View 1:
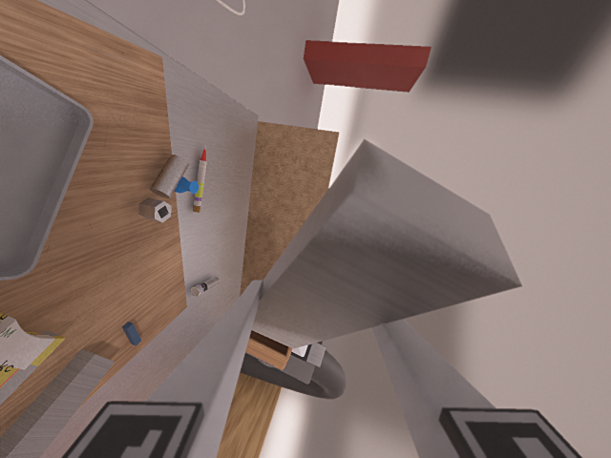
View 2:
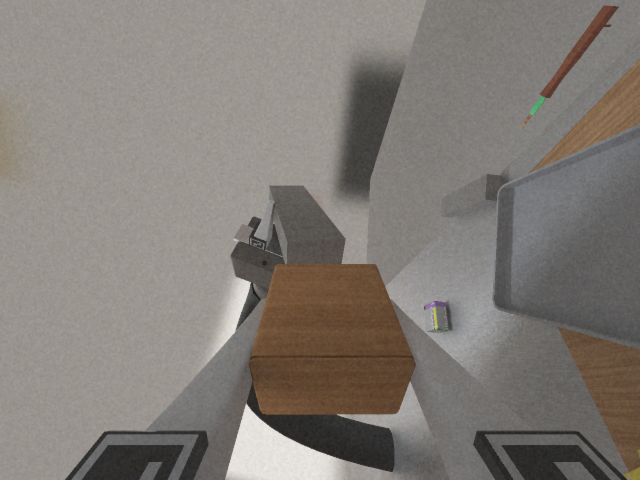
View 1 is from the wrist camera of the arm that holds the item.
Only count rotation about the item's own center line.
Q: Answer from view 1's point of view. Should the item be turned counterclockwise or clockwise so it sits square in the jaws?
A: Counterclockwise

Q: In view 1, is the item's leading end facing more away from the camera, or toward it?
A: Away

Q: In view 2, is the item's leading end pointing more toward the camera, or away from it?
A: Toward
